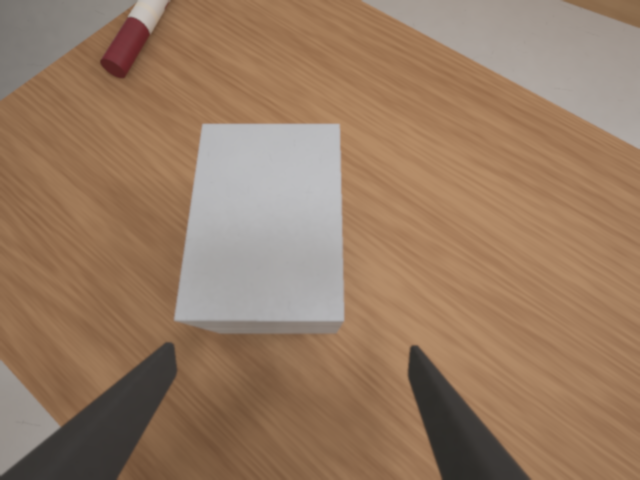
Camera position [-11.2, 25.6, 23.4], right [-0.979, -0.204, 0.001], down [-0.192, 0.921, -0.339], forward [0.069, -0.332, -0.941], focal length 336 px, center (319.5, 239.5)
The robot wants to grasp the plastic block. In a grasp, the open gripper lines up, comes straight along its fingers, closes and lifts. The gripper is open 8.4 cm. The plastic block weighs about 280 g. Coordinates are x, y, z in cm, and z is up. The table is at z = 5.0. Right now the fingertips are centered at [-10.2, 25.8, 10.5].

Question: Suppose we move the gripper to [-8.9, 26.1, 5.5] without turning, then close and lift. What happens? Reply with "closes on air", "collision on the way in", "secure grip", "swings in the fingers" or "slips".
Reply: closes on air

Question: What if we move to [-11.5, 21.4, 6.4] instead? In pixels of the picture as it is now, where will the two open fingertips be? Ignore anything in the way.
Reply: [261, 276] and [424, 278]
